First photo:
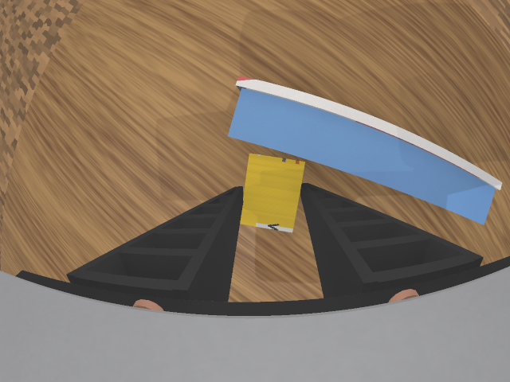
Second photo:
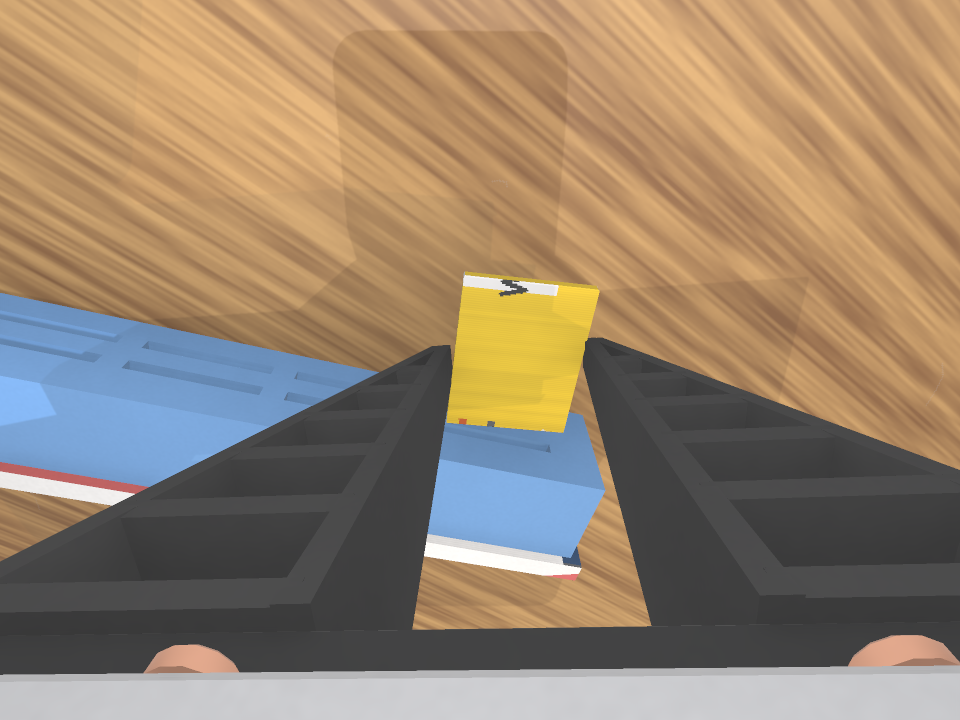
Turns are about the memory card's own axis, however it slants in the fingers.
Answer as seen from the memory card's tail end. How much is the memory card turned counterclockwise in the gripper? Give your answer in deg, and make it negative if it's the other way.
+3
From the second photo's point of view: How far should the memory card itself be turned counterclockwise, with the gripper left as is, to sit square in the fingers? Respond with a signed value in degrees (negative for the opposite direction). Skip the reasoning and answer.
-3
